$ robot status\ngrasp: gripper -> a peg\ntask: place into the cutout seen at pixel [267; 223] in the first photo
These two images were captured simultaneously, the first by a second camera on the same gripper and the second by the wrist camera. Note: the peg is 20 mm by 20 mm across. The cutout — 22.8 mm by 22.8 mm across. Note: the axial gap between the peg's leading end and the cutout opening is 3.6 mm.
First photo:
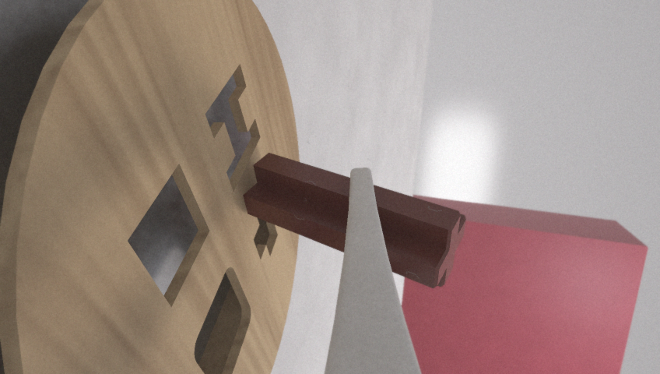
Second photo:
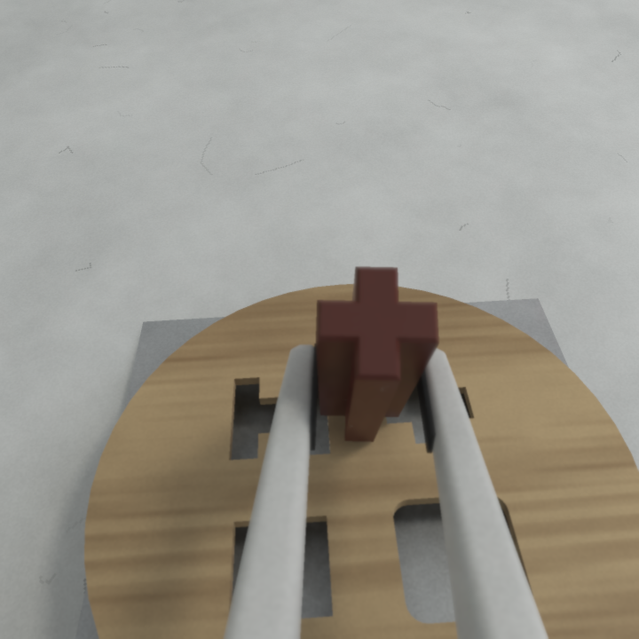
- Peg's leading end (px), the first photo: [265, 185]
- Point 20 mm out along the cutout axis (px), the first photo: [325, 227]
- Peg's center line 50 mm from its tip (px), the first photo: [418, 239]
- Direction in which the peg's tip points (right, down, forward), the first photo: [-0.85, -0.28, 0.46]
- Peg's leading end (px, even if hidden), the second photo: [359, 403]
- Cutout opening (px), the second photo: [427, 404]
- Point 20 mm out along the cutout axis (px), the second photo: [436, 357]
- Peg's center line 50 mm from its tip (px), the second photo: [373, 338]
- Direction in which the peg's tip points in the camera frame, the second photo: [0.01, 0.36, 0.93]
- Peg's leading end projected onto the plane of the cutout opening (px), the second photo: [358, 410]
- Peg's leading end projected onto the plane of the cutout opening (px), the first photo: [253, 184]
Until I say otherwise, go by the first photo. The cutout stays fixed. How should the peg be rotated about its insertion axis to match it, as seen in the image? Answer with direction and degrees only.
counterclockwise 5 degrees
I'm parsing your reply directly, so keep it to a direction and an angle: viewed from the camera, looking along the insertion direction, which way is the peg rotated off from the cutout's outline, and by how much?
clockwise 5°
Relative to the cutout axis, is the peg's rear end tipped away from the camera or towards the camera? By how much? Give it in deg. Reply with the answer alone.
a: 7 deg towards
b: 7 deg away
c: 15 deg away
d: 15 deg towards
d
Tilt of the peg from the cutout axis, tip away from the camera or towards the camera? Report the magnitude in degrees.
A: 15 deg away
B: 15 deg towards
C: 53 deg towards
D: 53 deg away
A
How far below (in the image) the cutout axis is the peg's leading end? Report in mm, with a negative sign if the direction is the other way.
-12.3
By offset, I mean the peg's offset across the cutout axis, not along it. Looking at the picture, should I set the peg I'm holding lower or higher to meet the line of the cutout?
lower
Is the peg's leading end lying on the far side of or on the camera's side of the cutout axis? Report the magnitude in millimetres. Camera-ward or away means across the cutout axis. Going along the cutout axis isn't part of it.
Camera's side, 13.5 mm
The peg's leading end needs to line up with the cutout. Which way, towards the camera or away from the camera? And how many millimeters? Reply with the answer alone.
Away, 13.5 mm
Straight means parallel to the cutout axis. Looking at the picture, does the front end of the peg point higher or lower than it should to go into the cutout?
higher
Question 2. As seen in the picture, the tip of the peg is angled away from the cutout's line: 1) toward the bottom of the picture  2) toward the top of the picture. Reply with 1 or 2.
2
